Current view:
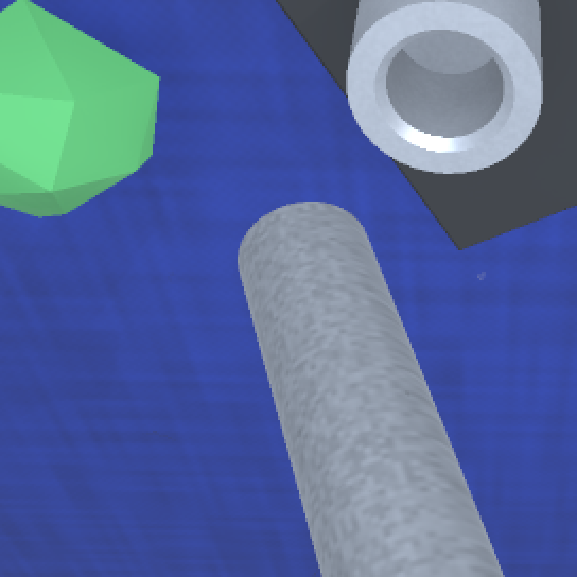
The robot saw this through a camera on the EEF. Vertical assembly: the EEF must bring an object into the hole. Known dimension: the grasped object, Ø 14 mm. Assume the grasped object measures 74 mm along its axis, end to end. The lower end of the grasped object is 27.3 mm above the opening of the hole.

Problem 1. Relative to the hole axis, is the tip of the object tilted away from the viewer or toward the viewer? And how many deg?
Away, 5.9°
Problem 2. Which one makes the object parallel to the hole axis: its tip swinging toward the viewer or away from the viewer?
Toward
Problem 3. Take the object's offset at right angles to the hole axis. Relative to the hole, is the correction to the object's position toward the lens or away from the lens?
Toward the lens
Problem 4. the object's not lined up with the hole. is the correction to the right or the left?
to the right
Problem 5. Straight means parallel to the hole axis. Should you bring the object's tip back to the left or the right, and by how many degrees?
The right, 18.8°
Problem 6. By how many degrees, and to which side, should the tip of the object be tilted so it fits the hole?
18.8° to the right
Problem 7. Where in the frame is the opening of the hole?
(444, 94)
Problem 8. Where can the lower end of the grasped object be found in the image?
(300, 244)
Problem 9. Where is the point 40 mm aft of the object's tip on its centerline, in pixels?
(399, 539)
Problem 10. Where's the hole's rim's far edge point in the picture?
(435, 142)
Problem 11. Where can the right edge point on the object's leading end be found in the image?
(346, 242)
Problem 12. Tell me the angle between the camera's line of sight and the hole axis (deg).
34.3°
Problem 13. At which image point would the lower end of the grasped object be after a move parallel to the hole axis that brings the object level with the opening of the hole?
(328, 95)
